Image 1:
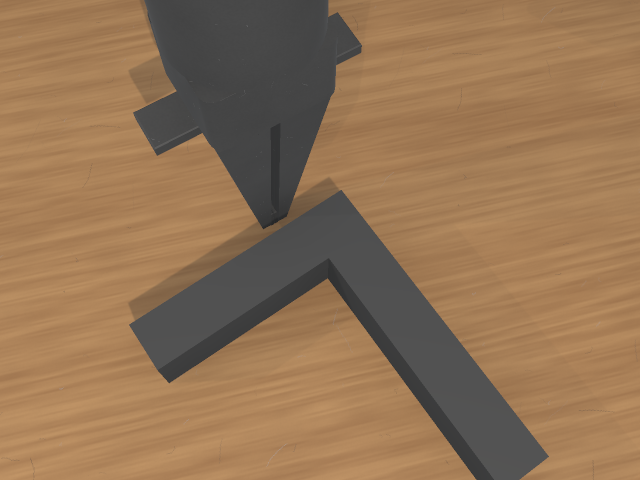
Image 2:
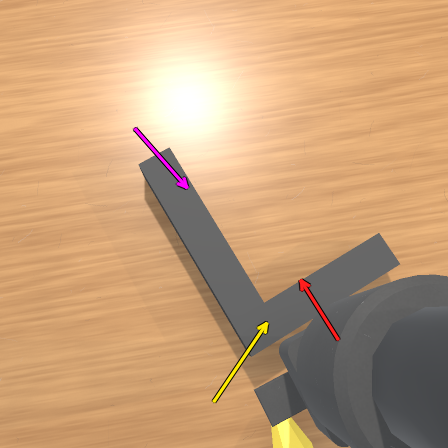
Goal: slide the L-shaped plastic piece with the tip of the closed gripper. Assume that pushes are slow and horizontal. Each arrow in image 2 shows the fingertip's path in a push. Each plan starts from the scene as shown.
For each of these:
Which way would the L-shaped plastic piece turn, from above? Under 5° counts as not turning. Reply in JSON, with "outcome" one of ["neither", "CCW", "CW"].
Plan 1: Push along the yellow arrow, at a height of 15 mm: {"outcome": "CCW"}
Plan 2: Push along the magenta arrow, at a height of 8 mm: {"outcome": "neither"}
